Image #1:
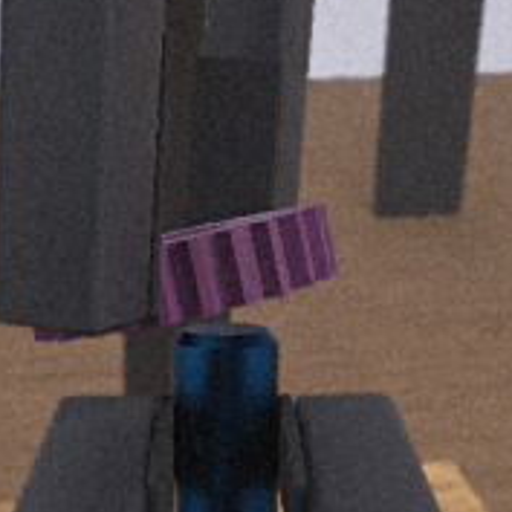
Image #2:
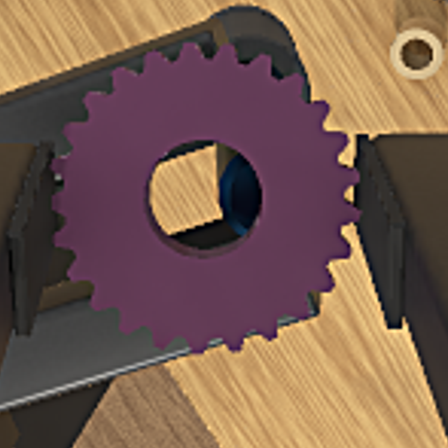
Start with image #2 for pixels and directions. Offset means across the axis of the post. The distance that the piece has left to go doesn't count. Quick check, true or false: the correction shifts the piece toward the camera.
False
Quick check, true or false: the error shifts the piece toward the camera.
True
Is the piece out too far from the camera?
No
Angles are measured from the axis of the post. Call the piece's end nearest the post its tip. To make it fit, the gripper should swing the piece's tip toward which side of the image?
Left
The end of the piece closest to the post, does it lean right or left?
It leans right.
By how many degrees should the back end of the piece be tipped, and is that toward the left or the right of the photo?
2°, toward the right.
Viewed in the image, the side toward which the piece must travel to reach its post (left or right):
Right
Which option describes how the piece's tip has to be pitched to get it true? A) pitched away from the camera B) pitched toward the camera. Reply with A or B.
B
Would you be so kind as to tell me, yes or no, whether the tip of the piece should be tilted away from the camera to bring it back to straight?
No
